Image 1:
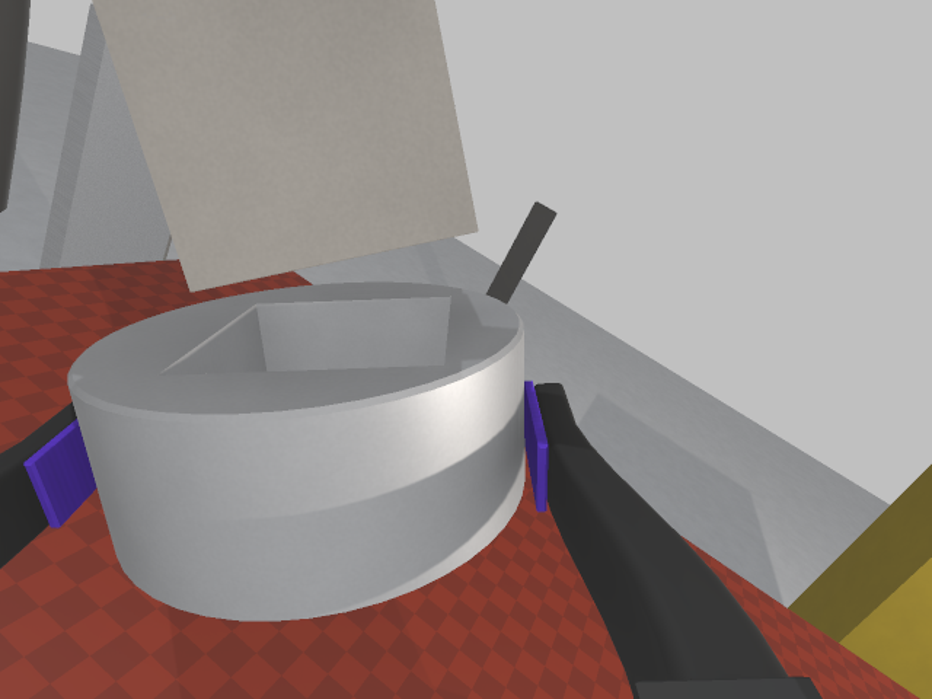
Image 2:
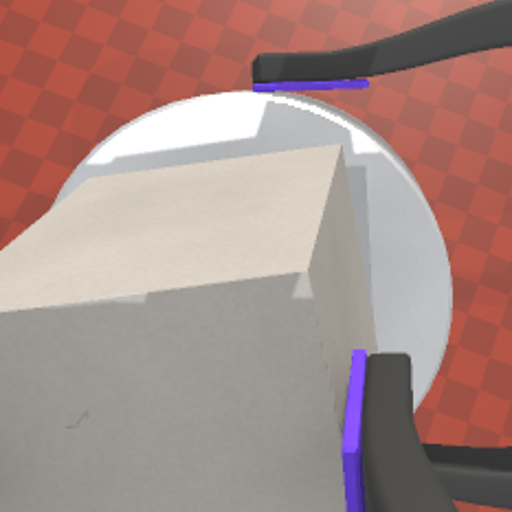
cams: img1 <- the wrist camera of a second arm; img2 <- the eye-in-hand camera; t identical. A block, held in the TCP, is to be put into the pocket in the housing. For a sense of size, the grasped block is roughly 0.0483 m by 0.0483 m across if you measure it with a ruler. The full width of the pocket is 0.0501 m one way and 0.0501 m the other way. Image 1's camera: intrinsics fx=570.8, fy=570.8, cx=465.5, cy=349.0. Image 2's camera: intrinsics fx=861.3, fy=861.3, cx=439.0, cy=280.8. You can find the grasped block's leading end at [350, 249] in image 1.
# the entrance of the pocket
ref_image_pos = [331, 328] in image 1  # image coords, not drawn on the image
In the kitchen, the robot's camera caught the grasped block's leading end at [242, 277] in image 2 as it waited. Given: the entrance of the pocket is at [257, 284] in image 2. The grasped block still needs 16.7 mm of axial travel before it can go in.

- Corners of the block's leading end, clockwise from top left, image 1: [190, 292], [262, 260], [455, 220], [478, 231]
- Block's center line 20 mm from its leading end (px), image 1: [324, 148]
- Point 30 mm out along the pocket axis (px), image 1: [314, 183]
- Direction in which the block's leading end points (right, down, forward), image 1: [0.20, 0.94, 0.27]
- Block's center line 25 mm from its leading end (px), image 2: [218, 332]
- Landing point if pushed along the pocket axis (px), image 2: [253, 259]
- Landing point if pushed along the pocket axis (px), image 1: [358, 327]
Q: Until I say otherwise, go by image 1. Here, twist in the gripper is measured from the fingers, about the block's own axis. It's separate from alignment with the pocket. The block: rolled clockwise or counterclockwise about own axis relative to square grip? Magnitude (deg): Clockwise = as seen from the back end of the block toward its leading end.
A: 6° counterclockwise
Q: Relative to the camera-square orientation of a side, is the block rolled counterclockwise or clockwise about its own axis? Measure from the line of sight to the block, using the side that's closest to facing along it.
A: Clockwise
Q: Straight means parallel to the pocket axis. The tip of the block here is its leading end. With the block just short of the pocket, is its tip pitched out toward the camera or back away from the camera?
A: Out toward the camera
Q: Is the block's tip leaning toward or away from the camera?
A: It's leaning toward the camera.
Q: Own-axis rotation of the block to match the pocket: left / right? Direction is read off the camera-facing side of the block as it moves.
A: Left
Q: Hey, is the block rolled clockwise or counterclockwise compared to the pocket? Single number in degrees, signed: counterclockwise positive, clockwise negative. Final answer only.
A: 6
